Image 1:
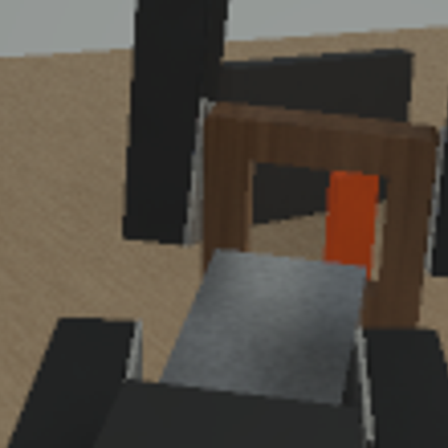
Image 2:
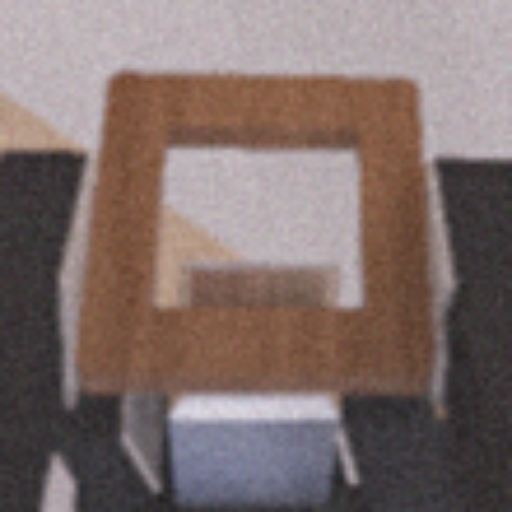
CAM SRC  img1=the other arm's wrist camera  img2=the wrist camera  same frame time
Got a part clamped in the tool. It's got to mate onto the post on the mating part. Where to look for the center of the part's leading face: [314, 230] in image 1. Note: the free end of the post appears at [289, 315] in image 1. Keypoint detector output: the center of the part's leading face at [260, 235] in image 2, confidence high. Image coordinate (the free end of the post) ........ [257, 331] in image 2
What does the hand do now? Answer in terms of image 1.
It's lined up and straight, so slide it straight on.
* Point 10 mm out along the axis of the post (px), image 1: [300, 277]
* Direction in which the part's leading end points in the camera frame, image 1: [-0.10, 0.43, -0.90]
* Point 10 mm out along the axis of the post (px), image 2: [258, 294]
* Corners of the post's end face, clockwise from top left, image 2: [192, 266], [326, 268], [327, 399], [183, 398]
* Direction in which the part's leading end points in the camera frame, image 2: [-0.08, 0.64, 0.77]
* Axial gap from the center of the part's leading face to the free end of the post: 24.0 mm
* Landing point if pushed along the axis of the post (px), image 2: [257, 331]
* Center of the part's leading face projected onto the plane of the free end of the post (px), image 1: [289, 315]
